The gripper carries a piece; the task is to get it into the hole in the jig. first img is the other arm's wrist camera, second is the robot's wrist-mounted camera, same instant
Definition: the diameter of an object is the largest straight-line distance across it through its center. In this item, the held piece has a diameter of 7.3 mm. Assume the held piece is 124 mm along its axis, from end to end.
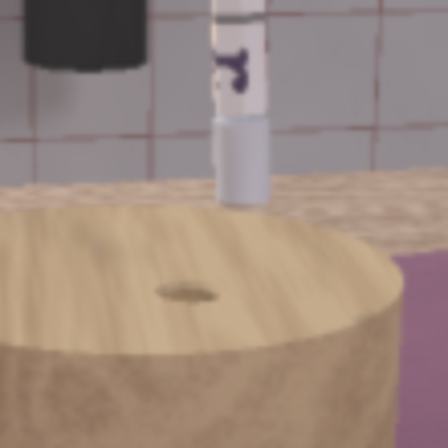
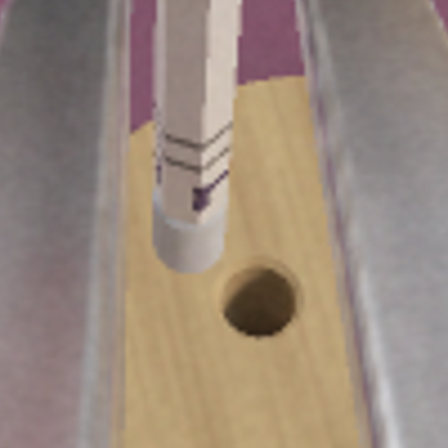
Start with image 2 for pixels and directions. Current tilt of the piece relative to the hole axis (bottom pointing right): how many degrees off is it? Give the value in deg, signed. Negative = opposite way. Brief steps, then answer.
Bottom at (188, 243)
30 mm back along its center line: (193, 107)
If it were straight, that would be at (173, 88)
The difference has a component of 18.8 px right
At about 10.94 px/mm, that's 18.8 / 10.94 = 1.7 mm
Its back end leans asin(1.7 / 30) = 3° that way, so its bottom points left
So: -3
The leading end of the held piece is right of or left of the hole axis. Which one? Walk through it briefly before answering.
Bottom at (188, 243), hole at (257, 297)
Gap along the axis ≈ 12.1 mm
Pushed straight in, it lands at (193, 297)
Its miss has a component of 64.5 px left
Scale that way ≈ 9.39 px/mm
Offset = 64.5 / 9.39 = 6.9 mm
So: Left
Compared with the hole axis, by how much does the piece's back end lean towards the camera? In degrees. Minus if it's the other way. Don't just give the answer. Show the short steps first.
If it were straight, the piece would be seen about 27° from end-on
It's seen about 24° from end-on
Its back end leans 27 - 24 = 3° closer to the camera, so its bottom points farther from the camera
So: 3
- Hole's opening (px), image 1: (191, 291)
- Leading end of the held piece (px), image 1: (244, 206)
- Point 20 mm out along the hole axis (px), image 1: (193, 145)
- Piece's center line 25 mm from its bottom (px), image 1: (238, 13)
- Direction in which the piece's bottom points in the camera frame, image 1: [0.03, 0.97, 0.26]
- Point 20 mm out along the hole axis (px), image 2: (253, 206)
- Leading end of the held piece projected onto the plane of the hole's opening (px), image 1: (242, 294)
